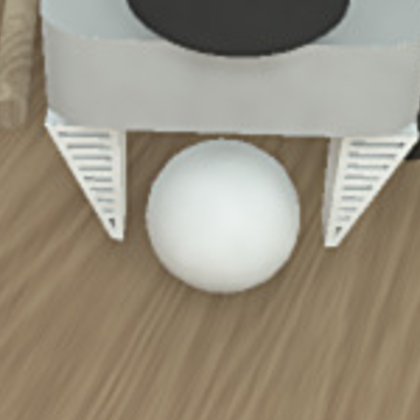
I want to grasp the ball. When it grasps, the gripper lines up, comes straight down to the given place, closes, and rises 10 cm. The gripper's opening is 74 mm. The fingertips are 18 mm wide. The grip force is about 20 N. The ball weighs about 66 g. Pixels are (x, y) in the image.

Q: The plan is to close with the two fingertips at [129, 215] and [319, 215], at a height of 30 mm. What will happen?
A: It's held firmly, and lifts cleanly.
